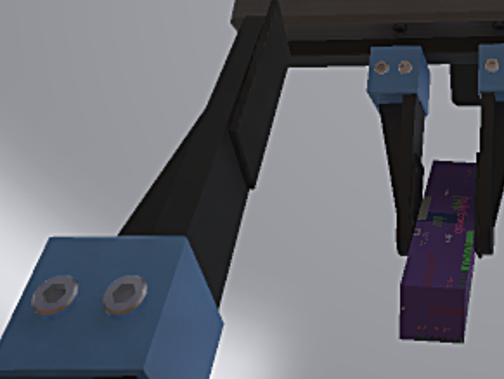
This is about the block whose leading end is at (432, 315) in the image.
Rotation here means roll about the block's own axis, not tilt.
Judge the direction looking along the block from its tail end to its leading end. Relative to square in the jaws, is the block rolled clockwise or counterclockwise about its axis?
counterclockwise

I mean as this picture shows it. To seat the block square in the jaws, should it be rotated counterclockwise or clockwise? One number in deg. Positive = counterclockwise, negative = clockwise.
5
